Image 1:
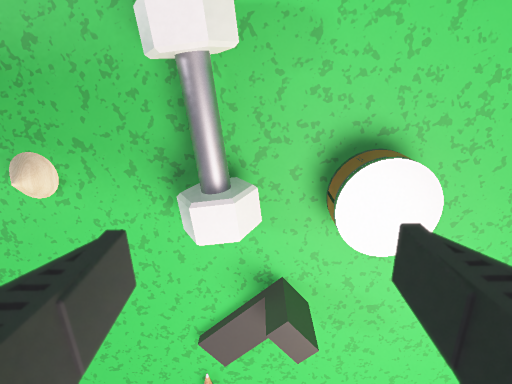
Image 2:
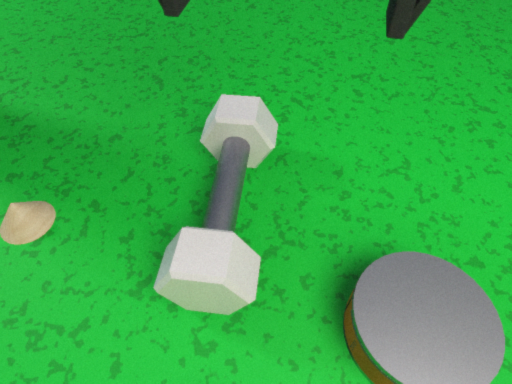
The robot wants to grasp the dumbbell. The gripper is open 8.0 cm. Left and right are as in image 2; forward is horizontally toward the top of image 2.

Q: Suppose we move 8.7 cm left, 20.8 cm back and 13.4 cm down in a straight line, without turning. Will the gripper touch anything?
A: No
